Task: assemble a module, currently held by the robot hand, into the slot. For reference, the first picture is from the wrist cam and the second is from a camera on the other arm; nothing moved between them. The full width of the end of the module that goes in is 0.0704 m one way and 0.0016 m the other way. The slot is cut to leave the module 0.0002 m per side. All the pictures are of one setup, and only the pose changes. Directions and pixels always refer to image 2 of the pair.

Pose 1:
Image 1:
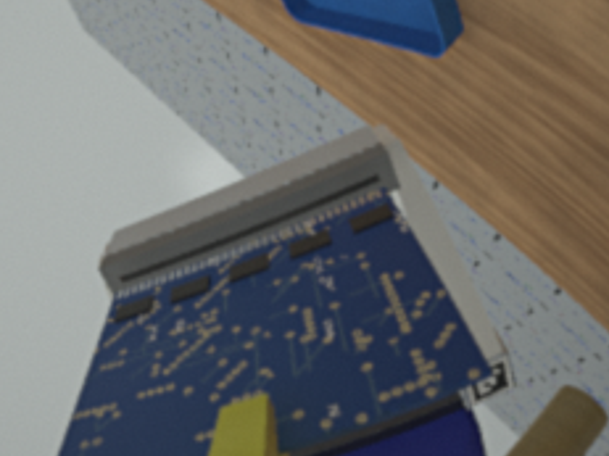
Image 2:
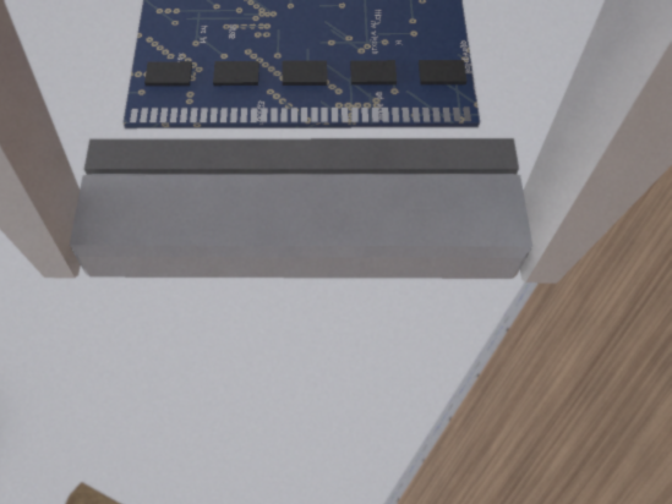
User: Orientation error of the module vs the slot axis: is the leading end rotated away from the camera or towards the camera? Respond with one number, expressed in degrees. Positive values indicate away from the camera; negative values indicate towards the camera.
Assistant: 0

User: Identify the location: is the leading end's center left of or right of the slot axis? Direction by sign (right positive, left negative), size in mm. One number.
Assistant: 0.0

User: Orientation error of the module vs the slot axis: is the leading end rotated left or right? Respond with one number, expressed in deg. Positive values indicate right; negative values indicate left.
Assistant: 0

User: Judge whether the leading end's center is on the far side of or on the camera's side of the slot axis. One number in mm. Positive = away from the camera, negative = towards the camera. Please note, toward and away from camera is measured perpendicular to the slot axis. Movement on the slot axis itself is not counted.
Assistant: 0.0

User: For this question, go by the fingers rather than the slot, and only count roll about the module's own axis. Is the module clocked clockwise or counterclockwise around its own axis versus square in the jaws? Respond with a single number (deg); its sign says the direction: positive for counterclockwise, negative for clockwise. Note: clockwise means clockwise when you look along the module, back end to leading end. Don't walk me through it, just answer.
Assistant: 0

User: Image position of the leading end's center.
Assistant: [300, 126]

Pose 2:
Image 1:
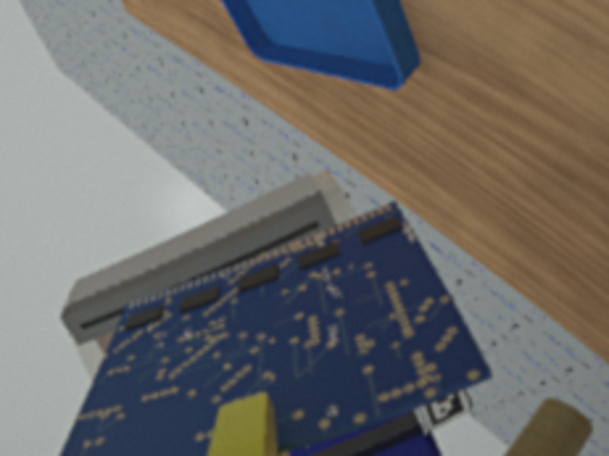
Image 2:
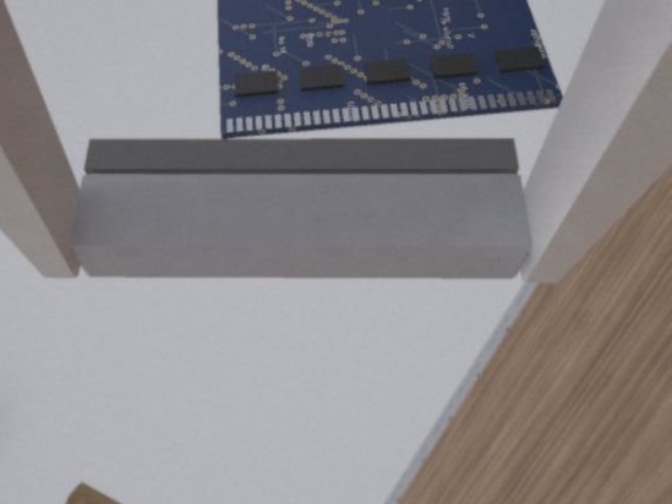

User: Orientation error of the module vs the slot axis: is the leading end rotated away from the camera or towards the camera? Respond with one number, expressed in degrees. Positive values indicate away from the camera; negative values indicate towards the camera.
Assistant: -2

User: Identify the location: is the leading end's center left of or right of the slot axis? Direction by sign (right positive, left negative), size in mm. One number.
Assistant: 18.4

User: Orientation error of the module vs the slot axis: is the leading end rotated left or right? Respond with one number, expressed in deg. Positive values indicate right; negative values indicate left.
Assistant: 5

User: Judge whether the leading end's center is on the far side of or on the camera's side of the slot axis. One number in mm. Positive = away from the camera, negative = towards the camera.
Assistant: 5.3

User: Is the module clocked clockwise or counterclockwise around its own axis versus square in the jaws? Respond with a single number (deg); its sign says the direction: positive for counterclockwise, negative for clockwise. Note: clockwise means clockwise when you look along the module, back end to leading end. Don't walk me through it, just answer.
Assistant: 0

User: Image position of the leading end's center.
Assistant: [391, 121]
